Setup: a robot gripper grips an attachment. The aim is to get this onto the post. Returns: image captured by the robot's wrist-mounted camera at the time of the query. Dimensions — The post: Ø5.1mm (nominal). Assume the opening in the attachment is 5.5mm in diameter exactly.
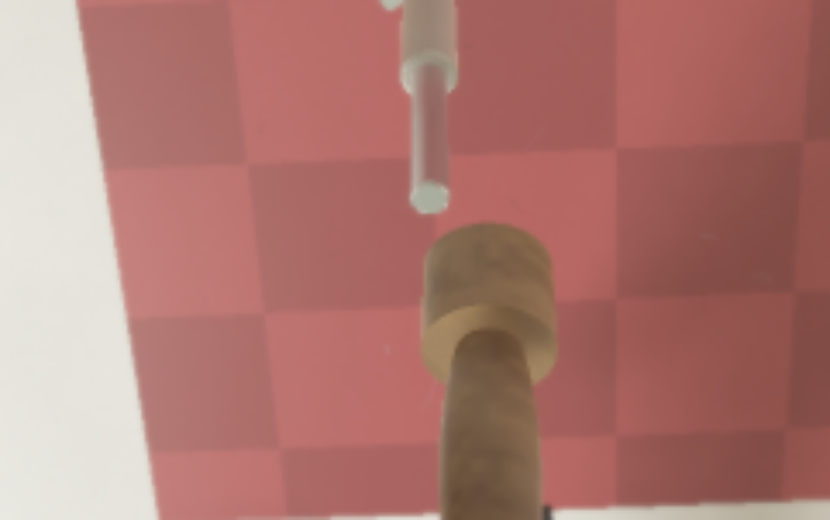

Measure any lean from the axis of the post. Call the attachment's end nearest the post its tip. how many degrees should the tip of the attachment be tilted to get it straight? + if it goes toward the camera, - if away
-10°

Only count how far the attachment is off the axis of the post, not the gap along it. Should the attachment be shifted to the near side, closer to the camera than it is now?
No

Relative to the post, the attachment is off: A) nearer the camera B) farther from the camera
A

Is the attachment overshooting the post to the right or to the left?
right

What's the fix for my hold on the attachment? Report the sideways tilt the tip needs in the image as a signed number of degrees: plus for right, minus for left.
-2°

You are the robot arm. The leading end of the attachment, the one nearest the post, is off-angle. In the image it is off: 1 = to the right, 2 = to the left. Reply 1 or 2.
1

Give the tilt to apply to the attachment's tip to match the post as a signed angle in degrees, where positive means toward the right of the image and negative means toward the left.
-2°
